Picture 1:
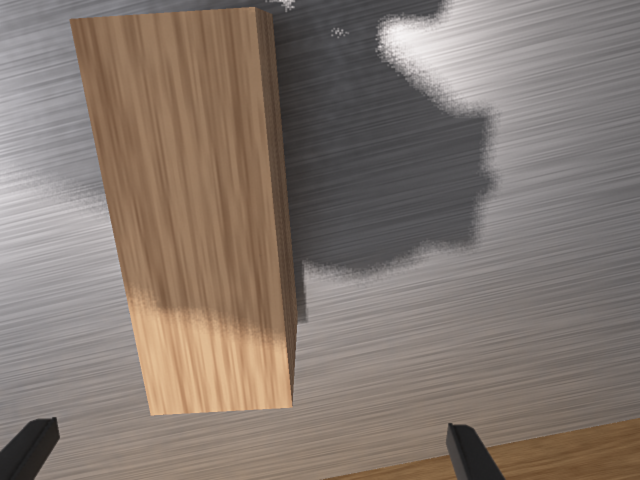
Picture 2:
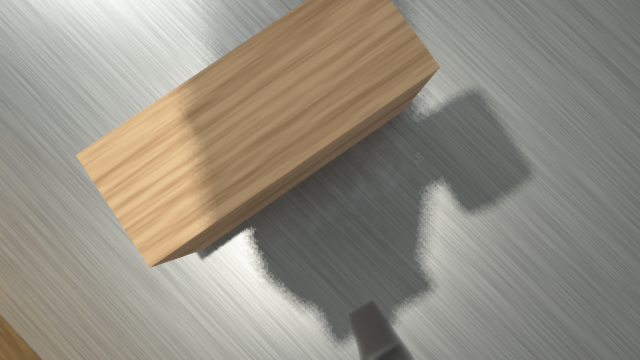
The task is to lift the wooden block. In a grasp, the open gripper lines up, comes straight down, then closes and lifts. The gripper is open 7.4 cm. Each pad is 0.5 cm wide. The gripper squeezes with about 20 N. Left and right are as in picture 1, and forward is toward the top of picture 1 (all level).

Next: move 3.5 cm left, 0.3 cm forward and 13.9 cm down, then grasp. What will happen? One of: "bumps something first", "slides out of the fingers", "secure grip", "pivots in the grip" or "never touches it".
secure grip

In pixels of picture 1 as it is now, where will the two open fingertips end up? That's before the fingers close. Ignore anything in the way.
(117, 200) and (291, 204)

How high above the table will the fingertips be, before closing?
3.6 cm

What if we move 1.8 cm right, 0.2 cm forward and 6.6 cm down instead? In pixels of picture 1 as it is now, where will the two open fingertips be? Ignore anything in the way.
(214, 275) and (458, 279)

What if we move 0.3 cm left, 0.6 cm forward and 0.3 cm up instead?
(29, 410) and (435, 416)

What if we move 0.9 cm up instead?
(35, 462) and (458, 468)

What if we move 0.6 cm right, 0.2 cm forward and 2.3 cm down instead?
(127, 350) and (450, 356)

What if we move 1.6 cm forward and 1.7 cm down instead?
(80, 309) and (435, 315)

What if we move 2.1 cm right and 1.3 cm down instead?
(184, 385) and (530, 391)
